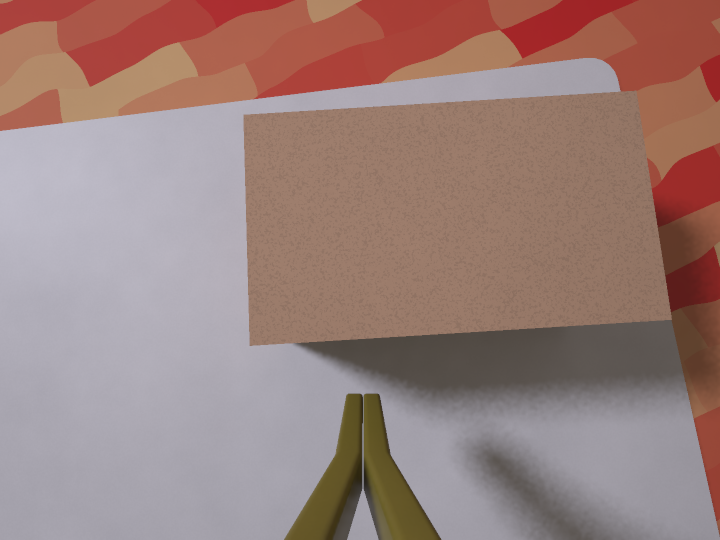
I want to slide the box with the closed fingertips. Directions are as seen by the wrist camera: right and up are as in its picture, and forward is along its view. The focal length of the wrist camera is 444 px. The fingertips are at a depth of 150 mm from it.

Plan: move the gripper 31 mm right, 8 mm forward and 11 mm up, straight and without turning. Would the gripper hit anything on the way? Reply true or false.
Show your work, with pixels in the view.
Path of the gripper's tip: [363, 411] to [451, 374]
Height above the table: 55 mm to 48 mm
Nothing is in the way.
Answer: false
